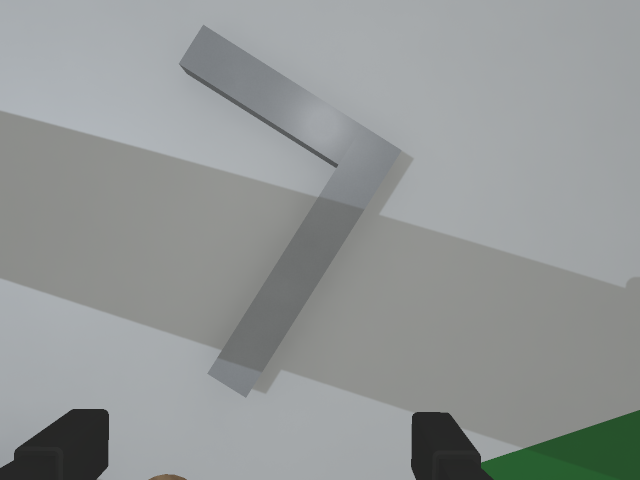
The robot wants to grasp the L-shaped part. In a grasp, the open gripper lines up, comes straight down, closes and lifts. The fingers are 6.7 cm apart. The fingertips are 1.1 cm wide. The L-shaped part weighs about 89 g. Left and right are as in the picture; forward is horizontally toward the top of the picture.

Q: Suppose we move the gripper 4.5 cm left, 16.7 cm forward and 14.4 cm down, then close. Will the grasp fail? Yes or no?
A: Yes

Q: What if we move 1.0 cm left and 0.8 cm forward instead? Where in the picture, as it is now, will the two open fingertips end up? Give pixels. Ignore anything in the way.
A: (65, 402) and (367, 405)

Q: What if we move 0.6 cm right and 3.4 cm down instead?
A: (184, 384) and (404, 386)

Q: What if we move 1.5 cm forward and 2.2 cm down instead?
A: (149, 345) and (393, 348)
